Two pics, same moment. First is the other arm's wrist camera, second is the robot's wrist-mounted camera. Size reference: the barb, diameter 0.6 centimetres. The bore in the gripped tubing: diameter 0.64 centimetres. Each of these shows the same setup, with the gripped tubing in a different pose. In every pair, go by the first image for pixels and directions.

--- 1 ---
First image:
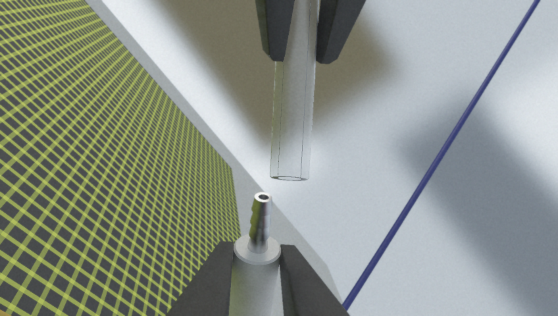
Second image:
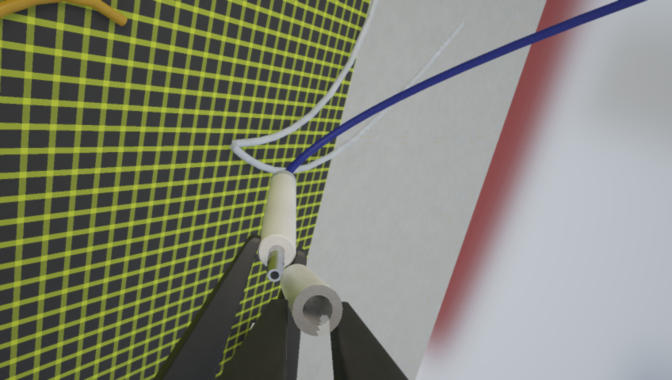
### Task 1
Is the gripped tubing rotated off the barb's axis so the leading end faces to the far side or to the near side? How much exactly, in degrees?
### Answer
22° to the near side

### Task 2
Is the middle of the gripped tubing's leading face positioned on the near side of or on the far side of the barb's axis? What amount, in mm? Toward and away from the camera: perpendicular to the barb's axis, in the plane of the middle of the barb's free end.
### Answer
3.6 mm to the far side

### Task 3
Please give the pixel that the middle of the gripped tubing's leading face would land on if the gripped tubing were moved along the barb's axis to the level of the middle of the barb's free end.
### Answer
(287, 193)

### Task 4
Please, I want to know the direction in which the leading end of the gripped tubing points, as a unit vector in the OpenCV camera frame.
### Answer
[-0.05, 1.00, 0.06]

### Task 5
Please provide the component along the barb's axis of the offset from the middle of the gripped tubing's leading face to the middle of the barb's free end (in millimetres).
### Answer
4.8

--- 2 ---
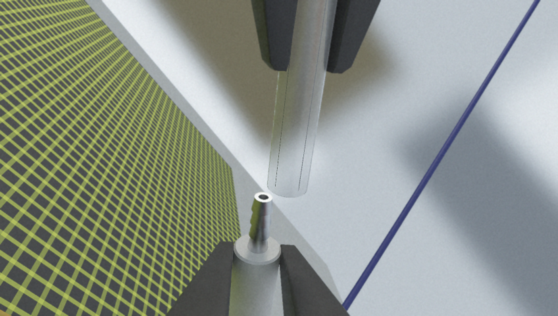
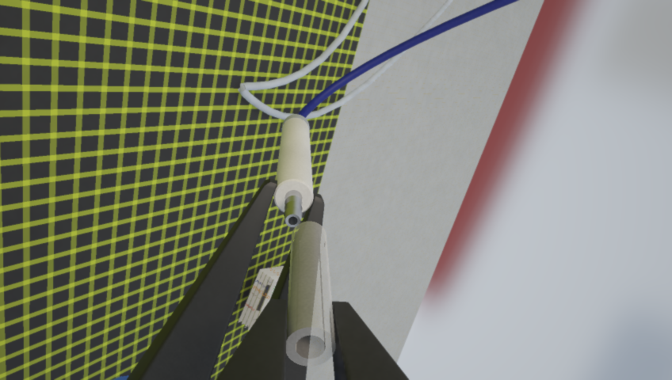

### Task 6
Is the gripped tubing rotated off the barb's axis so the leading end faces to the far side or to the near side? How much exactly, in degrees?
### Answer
0°

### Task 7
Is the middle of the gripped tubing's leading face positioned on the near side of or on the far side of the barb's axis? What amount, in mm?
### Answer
0.5 mm to the near side

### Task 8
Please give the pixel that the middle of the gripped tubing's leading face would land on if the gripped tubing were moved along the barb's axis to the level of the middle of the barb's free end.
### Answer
(285, 201)

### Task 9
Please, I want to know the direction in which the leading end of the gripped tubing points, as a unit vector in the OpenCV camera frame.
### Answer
[-0.10, 0.90, 0.43]

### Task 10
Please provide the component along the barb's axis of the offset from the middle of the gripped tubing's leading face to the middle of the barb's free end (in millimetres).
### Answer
4.3

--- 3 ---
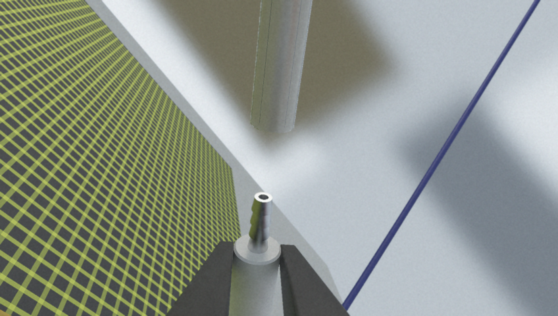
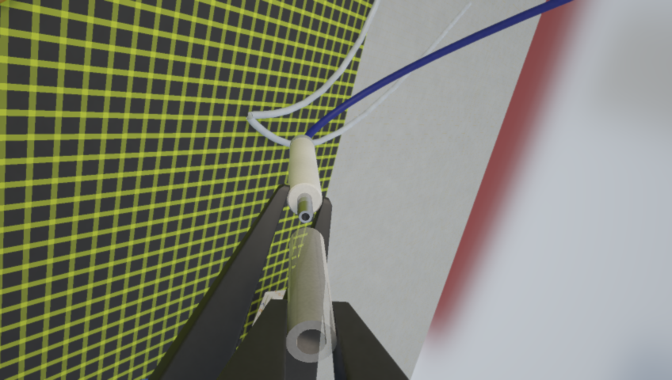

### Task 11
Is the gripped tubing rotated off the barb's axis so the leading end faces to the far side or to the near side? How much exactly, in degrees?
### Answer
0°

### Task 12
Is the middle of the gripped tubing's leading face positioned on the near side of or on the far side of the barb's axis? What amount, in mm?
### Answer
0.0 mm

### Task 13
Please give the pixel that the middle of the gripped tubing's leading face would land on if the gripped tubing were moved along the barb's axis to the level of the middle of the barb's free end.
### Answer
(263, 197)

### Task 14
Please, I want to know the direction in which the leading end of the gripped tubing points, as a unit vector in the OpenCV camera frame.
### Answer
[-0.12, 0.89, 0.43]

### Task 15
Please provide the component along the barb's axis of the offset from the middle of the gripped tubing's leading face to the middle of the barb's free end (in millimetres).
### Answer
20.9

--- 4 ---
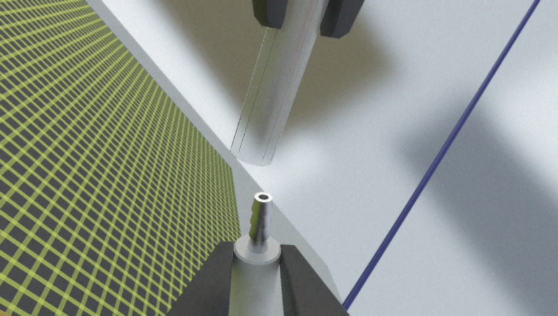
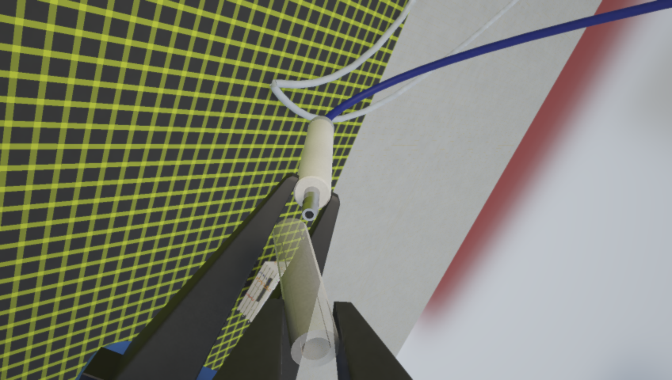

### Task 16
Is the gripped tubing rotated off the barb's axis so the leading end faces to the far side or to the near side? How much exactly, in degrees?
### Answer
4° to the near side

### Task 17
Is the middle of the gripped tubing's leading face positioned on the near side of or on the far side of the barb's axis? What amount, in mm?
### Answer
2.3 mm to the near side

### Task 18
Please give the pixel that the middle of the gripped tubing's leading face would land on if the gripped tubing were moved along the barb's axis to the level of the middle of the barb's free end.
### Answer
(246, 200)

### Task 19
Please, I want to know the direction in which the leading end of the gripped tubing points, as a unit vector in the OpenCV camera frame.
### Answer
[-0.32, 0.88, 0.35]

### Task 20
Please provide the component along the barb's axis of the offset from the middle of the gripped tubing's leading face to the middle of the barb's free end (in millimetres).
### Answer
12.9

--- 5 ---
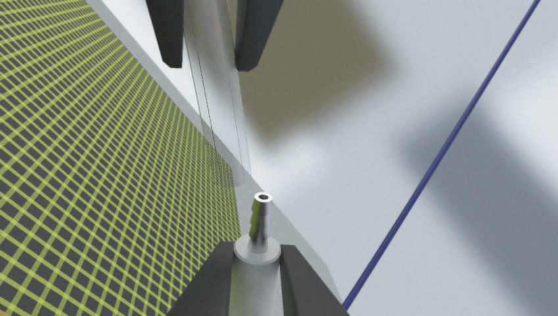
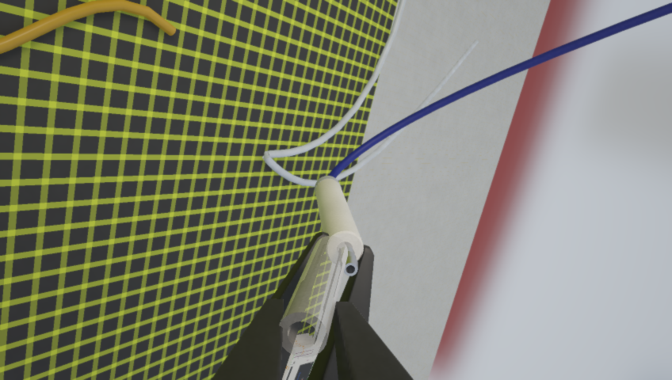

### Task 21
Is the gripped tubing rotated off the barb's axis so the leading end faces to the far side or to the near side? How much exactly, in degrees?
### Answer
4° to the far side

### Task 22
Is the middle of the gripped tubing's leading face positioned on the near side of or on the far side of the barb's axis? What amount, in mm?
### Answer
4.6 mm to the far side

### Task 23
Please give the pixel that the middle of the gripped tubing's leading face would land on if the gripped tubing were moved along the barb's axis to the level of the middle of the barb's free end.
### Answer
(231, 185)

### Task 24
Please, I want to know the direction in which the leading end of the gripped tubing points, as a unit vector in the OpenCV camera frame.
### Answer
[0.08, 0.87, 0.49]

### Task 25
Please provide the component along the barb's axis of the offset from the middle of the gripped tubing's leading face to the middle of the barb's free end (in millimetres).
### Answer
2.6
